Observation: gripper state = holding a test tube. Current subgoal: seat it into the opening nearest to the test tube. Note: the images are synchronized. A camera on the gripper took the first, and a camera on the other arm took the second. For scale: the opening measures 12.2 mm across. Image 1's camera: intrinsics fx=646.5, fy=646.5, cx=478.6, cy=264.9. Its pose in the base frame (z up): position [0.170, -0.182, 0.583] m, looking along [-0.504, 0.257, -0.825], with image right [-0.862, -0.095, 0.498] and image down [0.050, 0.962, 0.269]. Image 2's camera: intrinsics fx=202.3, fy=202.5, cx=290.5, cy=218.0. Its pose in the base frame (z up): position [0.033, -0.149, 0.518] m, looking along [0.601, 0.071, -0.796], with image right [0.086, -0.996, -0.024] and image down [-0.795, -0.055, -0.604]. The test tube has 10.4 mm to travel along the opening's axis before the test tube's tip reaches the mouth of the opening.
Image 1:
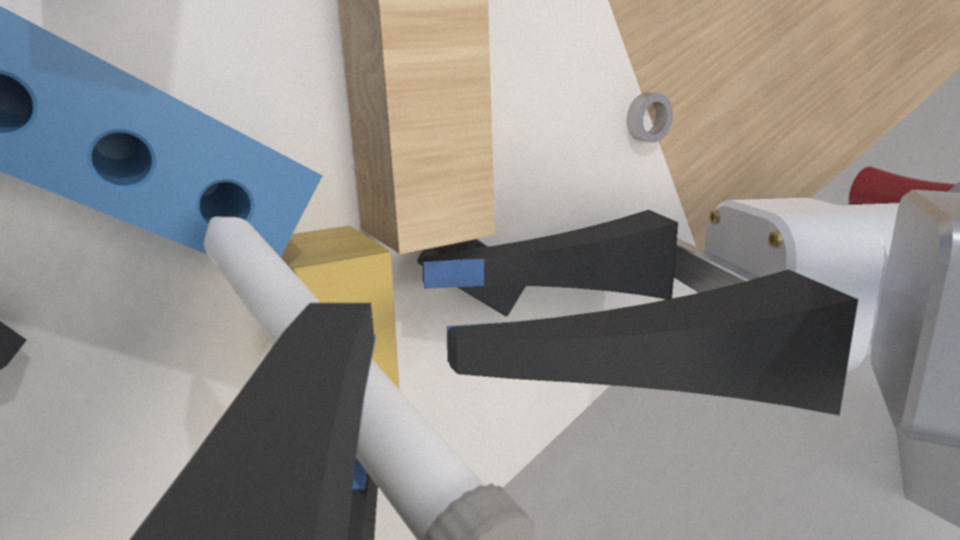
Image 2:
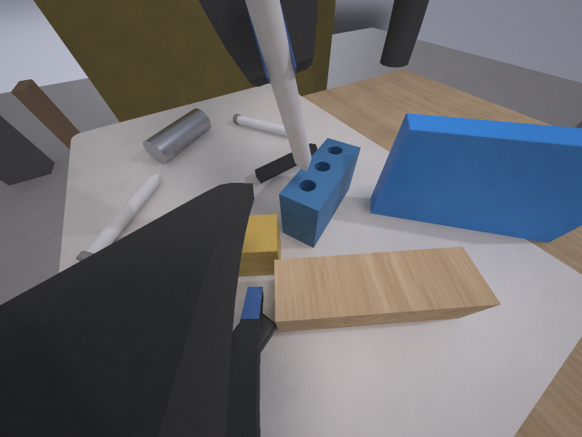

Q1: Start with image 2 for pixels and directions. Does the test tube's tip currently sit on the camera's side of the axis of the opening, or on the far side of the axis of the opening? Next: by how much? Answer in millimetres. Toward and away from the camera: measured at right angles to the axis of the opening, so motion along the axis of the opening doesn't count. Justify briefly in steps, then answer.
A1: Image 2: leading end at [305, 169], opening at [307, 184]
Image 1: leading end at [215, 222], opening at [226, 206]
Let g be the gap along the axis, d the offset away from image 2's camera, and s the offset to the right in image 2
s ≈ -1.8 mm
In image 2 it looks 10.3 mm out along the axis: 0.73 g + 0.69 d + 0.01 s = 10.3
In image 1 it looks 1.4 mm out along the axis: 0.25 g - 0.61 d - 0.75 s = 1.4
Solving: g = 10.2 mm, d = 4.1 mm
Final answer: far side, 4.1 mm
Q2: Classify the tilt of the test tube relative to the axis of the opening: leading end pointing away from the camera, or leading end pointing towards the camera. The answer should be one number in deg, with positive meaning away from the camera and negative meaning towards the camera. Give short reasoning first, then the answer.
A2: If it were straight, the test tube would be seen about 51° from end-on
It's seen about 43° from end-on
Its back end leans 51 - 43 = 8° towards the camera, so its leading end points away from the camera
Final answer: 8
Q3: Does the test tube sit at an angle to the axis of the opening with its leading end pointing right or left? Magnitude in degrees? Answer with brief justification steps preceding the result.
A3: Leading end at [305, 169]
50 mm back along its center line: [288, 100]
If it were straight, that would be at [309, 90]
The difference has a component of 20.0 px left
At about 2.0 px/mm, that's 20.0 / 2.0 = 10.0 mm
Its back end leans asin(10.0 / 50) = 12° that way, so its leading end points right
Final answer: right, 12 degrees
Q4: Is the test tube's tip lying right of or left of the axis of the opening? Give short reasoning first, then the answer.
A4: Leading end at [305, 169], opening at [307, 184]
Gap along the axis ≈ 10.4 mm
Pushed straight in, it lands at [305, 180]
Its miss has a component of 2.4 px left
Scale that way ≈ 1.36 px/mm
Offset = 2.4 / 1.36 = 1.8 mm
Final answer: left
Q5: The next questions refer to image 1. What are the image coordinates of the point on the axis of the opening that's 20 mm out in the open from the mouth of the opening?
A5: [241, 223]
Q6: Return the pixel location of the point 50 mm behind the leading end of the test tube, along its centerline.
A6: [304, 331]
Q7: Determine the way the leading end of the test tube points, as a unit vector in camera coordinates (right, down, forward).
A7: [-0.60, -0.44, 0.67]
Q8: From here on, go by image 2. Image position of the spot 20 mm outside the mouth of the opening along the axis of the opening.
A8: [308, 162]
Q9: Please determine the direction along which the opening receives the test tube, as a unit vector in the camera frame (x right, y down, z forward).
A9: [0.02, 0.60, 0.80]
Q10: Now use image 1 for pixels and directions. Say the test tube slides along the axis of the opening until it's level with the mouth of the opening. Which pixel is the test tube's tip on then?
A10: [208, 213]
